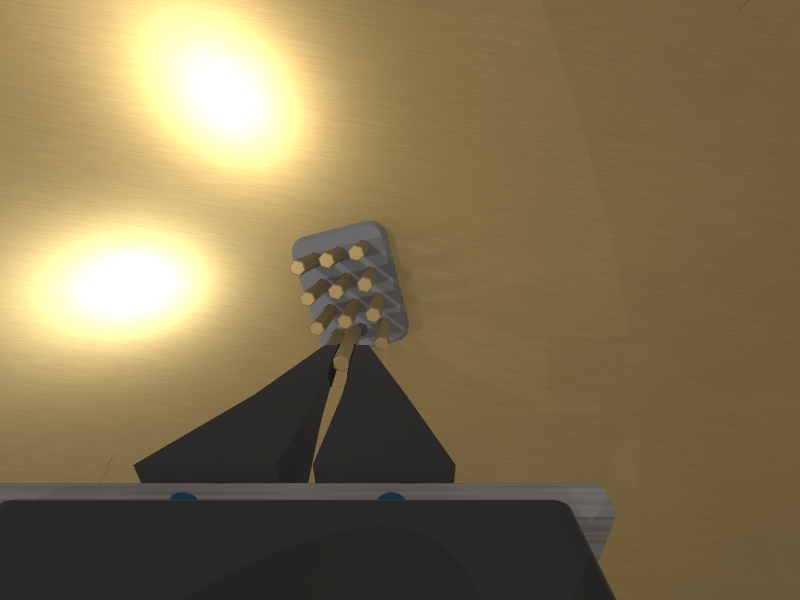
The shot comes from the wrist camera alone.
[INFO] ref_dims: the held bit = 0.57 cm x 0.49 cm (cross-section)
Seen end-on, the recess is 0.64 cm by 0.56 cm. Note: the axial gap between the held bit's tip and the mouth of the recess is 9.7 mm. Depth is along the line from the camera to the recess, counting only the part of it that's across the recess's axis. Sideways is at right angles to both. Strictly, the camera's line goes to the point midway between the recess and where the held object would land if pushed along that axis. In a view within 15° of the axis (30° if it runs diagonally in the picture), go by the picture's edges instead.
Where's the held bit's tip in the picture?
[355, 331]

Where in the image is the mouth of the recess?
[361, 329]

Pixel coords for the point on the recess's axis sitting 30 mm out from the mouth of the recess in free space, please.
[351, 356]

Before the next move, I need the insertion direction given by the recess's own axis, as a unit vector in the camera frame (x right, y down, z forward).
[-0.01, -0.23, 0.97]

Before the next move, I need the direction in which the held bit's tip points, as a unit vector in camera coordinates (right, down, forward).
[0.01, -0.23, 0.97]

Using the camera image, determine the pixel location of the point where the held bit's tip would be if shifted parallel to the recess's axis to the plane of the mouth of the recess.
[357, 324]

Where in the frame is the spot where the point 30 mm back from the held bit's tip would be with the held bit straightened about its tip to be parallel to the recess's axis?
[342, 361]

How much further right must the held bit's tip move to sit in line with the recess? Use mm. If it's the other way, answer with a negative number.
2.1

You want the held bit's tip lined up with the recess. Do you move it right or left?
right

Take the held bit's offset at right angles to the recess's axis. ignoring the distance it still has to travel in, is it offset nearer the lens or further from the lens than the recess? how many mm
nearer the lens, 1.8 mm

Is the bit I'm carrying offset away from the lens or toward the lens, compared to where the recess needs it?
It's offset toward the lens.

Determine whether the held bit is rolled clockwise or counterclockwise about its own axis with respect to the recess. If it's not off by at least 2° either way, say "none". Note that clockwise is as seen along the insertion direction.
clockwise

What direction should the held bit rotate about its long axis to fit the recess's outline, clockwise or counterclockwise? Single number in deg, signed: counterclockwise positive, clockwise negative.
14

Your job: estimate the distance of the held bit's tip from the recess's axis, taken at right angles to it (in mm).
2.8 mm
